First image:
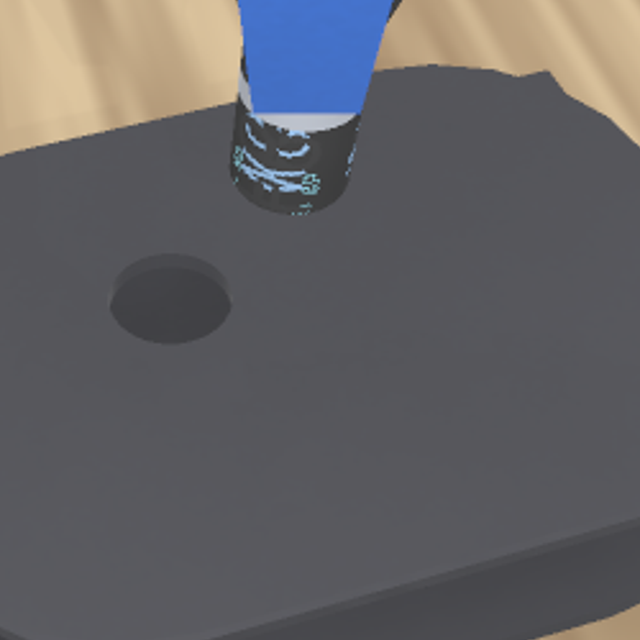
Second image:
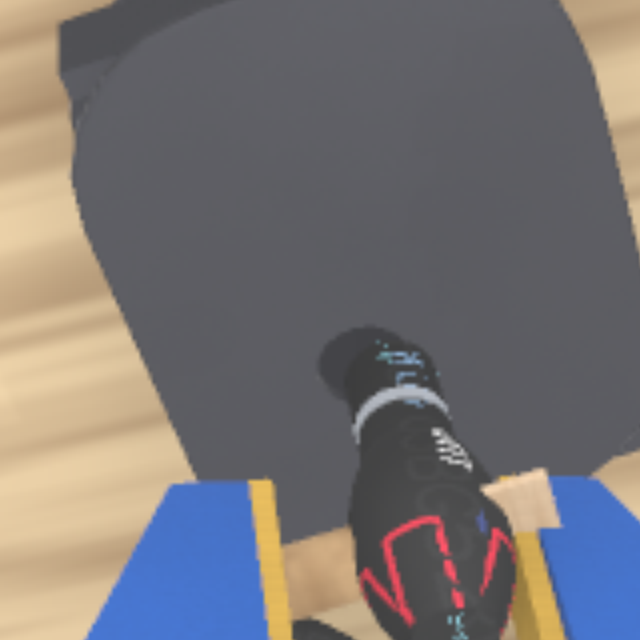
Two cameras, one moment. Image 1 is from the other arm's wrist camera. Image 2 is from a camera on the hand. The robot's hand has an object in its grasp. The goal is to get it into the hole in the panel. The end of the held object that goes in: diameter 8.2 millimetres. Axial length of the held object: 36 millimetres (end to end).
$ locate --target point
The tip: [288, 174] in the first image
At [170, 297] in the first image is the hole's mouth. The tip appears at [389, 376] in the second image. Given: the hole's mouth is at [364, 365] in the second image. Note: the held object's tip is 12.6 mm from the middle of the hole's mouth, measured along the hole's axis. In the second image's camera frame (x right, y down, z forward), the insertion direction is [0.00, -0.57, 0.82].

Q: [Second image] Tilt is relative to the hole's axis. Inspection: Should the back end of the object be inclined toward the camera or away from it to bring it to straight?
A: The back end should be inclined 3° away from the camera.
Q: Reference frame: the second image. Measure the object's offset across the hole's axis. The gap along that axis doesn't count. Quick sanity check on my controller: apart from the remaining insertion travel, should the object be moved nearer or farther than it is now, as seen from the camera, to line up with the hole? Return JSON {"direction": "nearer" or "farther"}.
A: {"direction": "farther"}
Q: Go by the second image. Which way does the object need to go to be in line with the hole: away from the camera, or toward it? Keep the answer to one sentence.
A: It needs to go away from the camera.
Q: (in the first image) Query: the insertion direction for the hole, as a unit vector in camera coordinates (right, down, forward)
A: [0.03, 0.64, 0.76]
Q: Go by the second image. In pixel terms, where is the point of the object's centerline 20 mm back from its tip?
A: [424, 514]
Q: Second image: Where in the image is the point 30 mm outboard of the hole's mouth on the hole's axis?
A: [408, 577]
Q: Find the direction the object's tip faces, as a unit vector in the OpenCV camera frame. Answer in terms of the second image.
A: [0.00, -0.52, 0.85]
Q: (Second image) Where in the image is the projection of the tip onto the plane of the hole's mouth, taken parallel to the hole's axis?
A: [370, 295]
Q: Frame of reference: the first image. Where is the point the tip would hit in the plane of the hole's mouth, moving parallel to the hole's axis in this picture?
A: [280, 300]
